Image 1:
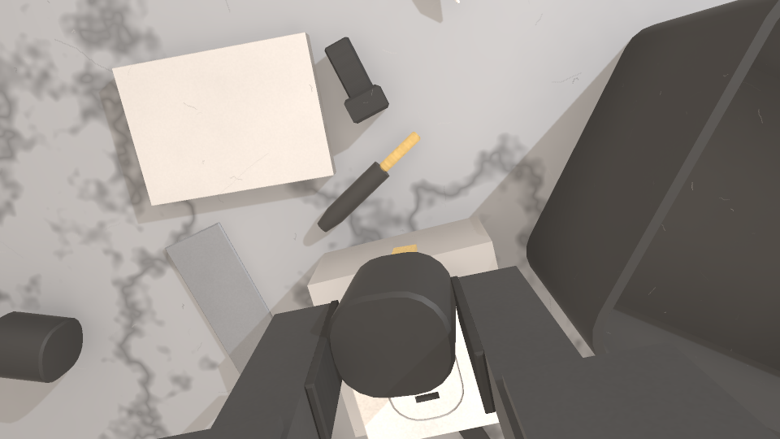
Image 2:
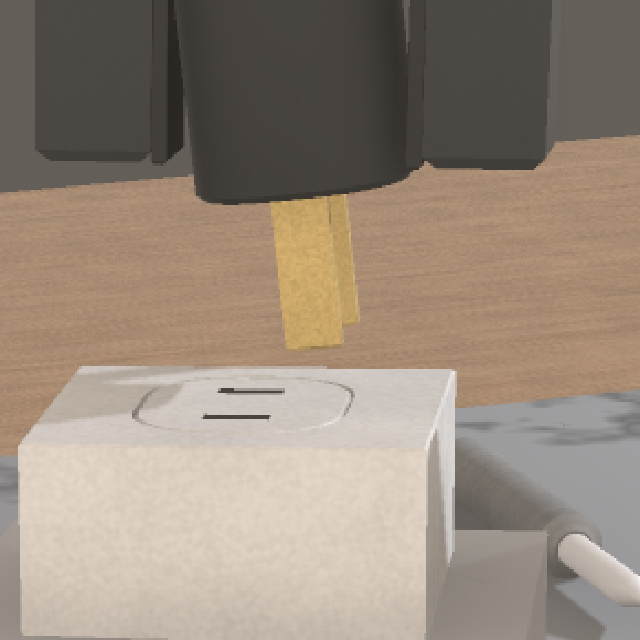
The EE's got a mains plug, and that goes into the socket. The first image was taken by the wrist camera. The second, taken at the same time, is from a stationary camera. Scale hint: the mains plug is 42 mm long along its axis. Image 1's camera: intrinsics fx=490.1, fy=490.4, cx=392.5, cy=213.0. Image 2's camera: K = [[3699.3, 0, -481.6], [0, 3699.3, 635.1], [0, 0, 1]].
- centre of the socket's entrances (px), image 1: [422, 378]
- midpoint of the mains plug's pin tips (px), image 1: [410, 269]
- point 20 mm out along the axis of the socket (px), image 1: [424, 422]
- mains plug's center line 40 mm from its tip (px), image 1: [391, 342]
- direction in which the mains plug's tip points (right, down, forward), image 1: [0.13, -0.25, 0.96]
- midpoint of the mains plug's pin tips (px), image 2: [323, 337]
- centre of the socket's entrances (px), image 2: [243, 404]
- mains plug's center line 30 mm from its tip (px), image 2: [296, 78]
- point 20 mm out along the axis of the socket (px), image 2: [243, 219]
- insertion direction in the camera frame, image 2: [0.06, 0.96, 0.27]
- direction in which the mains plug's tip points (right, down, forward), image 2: [0.15, 0.96, 0.23]
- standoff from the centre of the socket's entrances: 0.5 mm
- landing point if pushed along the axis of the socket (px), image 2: [323, 341]
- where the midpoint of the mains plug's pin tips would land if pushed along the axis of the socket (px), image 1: [410, 269]

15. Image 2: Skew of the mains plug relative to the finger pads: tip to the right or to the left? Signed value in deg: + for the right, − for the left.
7

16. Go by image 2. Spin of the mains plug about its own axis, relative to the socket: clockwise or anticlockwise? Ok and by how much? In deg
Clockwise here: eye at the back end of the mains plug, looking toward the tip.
clockwise, 2°

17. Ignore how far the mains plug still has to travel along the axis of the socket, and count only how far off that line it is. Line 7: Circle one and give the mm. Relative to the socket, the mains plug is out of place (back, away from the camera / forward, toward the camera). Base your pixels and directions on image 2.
Back, away from the camera, 32.7 mm

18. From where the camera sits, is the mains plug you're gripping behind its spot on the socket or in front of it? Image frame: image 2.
Behind

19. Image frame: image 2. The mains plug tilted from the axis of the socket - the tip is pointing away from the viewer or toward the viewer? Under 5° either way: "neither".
neither

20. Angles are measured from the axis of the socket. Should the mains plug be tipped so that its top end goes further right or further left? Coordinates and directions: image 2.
right

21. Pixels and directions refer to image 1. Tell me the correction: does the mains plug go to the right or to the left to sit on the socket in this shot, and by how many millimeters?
To the right, 1.9 millimeters

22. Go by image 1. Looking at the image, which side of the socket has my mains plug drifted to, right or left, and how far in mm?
Left, 1.9 mm
